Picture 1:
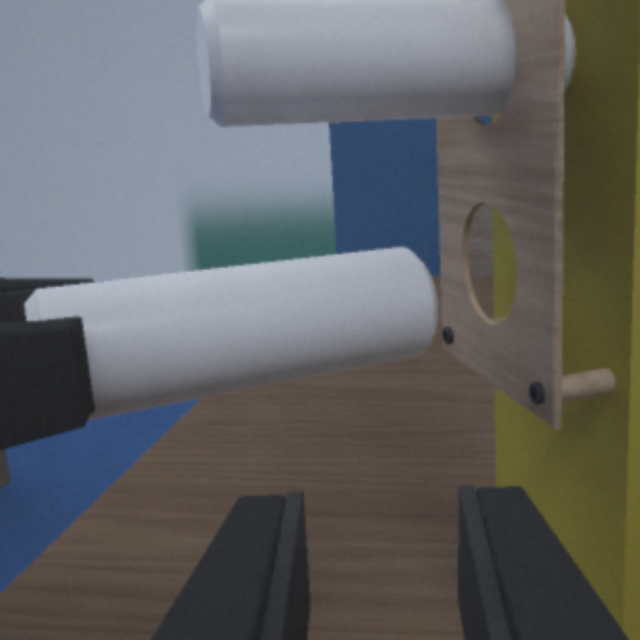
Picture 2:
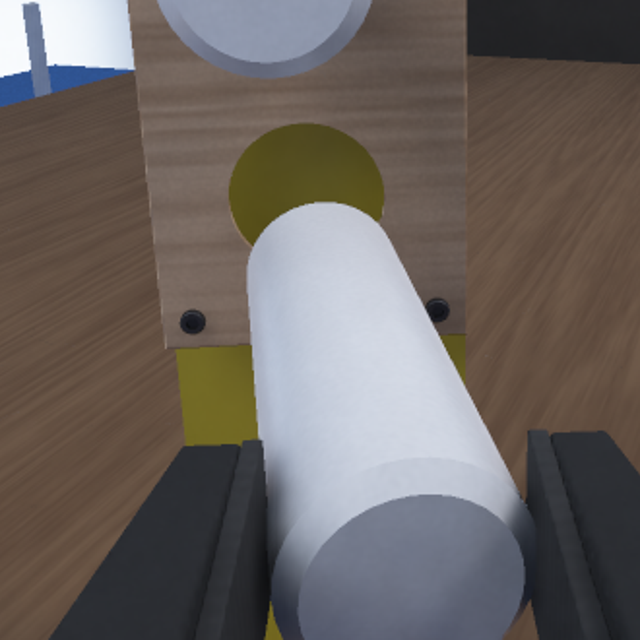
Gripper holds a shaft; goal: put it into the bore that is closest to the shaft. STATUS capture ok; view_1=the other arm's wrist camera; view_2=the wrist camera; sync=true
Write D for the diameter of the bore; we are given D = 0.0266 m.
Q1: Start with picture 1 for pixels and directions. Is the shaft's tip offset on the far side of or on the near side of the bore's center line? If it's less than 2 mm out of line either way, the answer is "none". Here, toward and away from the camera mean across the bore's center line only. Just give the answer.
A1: none
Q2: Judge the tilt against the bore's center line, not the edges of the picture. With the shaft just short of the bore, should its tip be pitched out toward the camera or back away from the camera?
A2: Out toward the camera
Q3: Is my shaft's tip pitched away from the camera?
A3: Yes.
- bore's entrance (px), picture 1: (487, 263)
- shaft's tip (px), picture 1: (415, 301)
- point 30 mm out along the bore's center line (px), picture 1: (353, 279)
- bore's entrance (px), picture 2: (306, 198)
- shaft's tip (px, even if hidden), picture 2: (321, 268)
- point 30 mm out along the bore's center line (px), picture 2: (298, 267)
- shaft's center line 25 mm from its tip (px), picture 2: (341, 340)
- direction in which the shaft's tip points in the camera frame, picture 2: [-0.20, -0.27, 0.94]
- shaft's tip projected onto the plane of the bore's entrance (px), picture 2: (323, 228)
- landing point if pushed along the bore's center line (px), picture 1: (492, 291)
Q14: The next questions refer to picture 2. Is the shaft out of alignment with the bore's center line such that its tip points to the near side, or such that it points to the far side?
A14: far side
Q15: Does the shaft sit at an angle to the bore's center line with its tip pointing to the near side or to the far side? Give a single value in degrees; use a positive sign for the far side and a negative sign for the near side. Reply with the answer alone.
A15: 2
